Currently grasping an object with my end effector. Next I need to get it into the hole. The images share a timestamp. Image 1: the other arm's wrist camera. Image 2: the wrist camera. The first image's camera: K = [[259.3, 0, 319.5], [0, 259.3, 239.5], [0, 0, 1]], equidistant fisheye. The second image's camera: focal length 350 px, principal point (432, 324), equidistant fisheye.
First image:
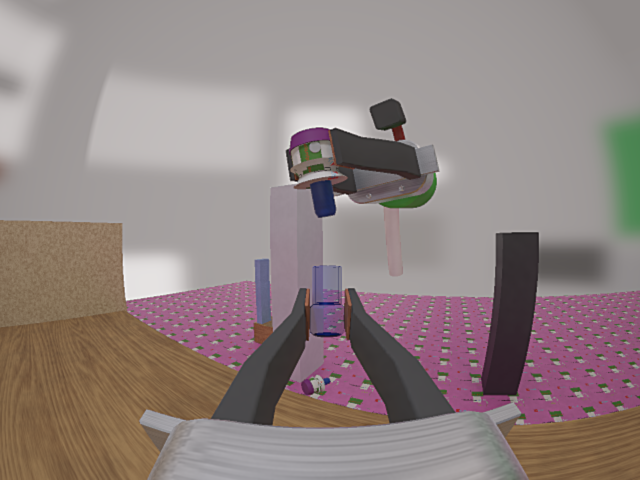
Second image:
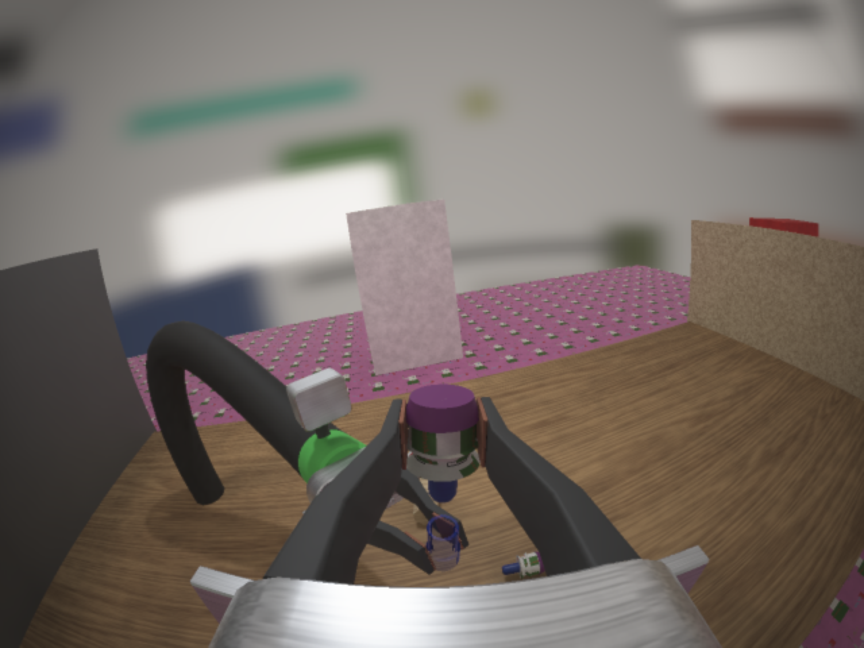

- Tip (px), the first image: (326, 216)
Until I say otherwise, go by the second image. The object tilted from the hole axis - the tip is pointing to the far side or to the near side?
Near side
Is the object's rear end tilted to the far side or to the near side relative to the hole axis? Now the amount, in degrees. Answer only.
16° to the far side
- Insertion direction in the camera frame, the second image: [0.02, 0.90, 0.44]
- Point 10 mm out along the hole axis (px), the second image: (442, 518)
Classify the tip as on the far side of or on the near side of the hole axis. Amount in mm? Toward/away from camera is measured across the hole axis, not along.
0.0 mm
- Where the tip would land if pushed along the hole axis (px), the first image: (326, 266)
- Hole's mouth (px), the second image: (442, 527)
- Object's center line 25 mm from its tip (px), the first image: (319, 176)
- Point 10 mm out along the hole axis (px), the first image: (327, 249)
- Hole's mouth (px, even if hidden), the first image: (327, 266)
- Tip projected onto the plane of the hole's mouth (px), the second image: (443, 527)
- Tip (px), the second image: (442, 496)
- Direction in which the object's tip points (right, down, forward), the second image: [0.02, 0.98, 0.17]
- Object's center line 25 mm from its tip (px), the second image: (442, 452)
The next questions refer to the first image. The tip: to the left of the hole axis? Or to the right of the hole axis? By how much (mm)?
0.1 mm left
